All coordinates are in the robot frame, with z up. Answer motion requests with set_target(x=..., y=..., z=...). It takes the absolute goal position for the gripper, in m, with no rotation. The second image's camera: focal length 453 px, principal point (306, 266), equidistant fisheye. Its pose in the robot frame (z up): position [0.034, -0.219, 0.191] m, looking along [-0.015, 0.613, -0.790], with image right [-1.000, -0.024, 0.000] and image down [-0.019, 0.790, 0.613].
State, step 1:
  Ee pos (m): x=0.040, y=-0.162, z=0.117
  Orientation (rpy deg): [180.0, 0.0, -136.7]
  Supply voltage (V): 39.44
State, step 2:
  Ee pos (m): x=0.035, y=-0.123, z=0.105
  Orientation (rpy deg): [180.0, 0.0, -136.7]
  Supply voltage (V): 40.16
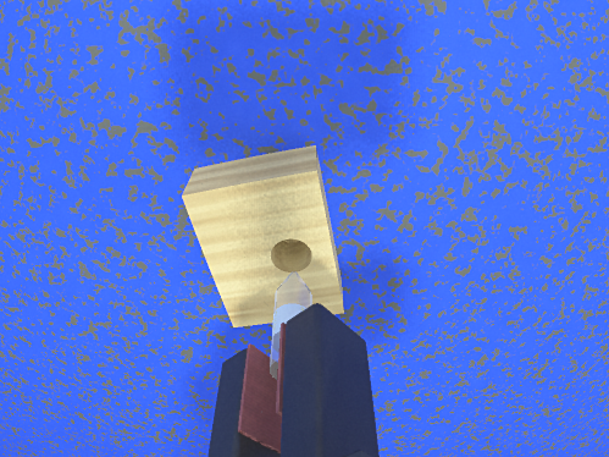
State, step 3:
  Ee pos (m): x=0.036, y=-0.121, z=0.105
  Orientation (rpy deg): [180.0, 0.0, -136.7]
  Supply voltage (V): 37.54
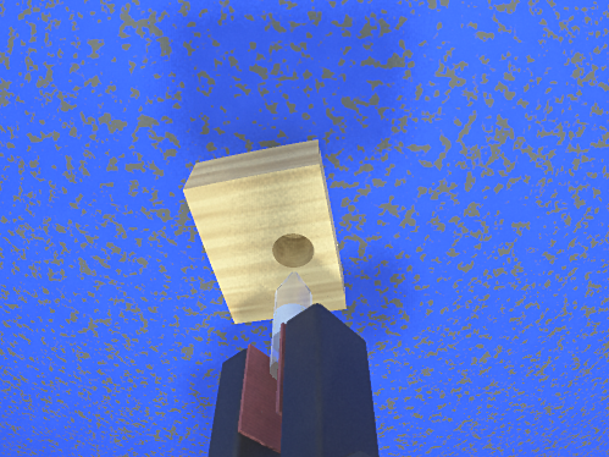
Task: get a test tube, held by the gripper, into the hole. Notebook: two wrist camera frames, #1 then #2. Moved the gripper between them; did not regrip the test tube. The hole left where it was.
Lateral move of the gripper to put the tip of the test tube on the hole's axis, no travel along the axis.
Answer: set_target(x=0.037, y=-0.125, z=0.105)
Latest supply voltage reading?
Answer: 37.54 V
